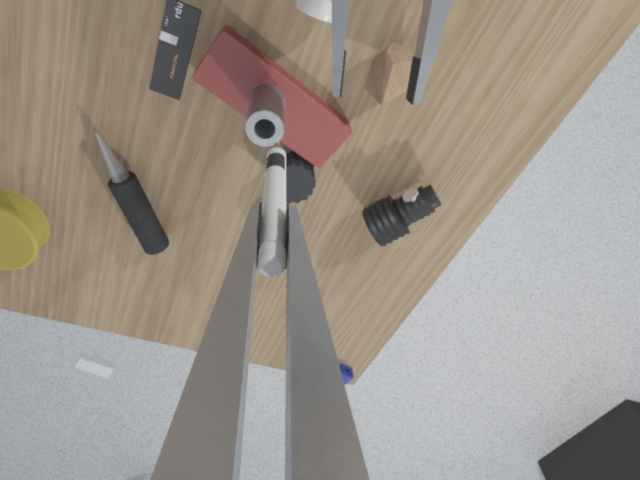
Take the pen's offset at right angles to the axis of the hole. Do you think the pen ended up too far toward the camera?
Yes
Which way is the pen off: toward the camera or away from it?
Toward the camera, 1.6 mm.
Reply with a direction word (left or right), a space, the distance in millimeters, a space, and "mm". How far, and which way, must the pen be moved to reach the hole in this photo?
left 7.0 mm
